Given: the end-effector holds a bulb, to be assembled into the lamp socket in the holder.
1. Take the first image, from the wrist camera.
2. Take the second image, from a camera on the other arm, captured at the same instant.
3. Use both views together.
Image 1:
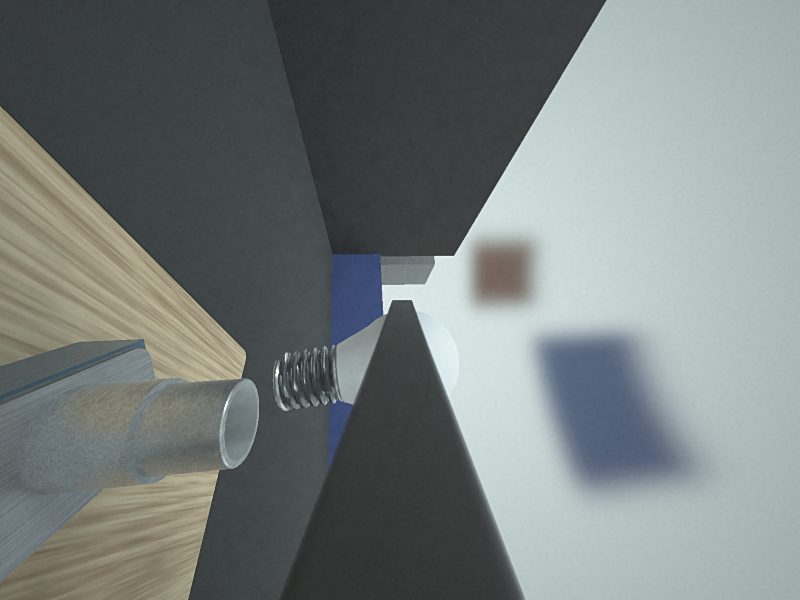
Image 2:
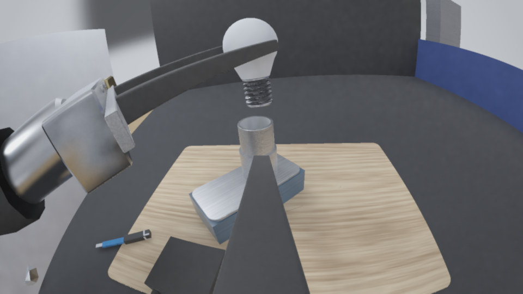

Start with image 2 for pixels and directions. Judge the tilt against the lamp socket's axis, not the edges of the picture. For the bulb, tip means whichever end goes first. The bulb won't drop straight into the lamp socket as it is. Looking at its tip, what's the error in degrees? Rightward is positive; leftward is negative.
+4°

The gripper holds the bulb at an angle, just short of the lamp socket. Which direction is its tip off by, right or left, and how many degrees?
Right, 4 degrees

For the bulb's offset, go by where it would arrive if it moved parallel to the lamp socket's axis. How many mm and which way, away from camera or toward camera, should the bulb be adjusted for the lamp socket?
15.0 mm toward the camera.

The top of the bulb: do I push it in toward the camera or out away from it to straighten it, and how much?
In toward the camera, 5 degrees
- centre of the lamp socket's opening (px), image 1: [243, 420]
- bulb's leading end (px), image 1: [283, 381]
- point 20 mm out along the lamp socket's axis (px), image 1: [295, 416]
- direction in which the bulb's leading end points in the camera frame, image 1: [-0.98, 0.14, -0.11]
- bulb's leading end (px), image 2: [259, 103]
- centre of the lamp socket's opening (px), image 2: [255, 122]
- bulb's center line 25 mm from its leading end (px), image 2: [255, 77]
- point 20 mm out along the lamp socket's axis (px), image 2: [253, 101]
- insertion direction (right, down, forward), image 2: [0.08, 0.85, 0.51]
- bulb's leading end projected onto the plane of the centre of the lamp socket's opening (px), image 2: [260, 115]
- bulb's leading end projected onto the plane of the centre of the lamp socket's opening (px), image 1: [254, 383]
